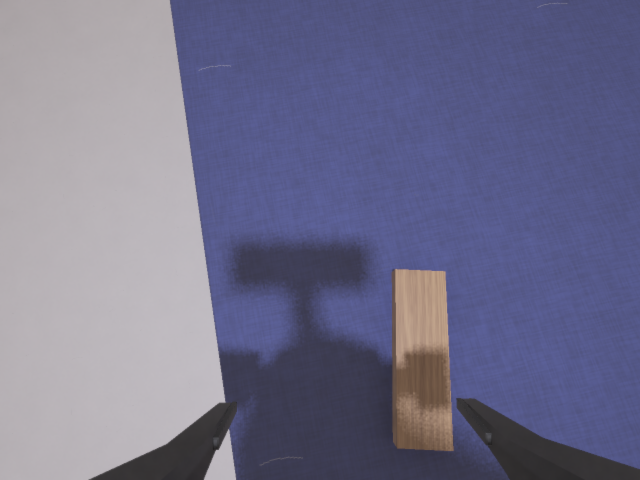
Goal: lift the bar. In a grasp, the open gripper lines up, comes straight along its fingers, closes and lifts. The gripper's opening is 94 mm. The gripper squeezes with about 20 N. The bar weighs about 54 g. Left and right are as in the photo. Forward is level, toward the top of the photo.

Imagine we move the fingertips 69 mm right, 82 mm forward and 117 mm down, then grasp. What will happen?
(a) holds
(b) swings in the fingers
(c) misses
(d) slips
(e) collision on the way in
c

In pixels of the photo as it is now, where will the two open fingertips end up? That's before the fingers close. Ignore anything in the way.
(362, 265) and (476, 263)

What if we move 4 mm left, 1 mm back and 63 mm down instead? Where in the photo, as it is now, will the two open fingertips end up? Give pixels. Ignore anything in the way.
(254, 385) and (409, 382)

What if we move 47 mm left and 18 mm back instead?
(123, 452) and (348, 448)
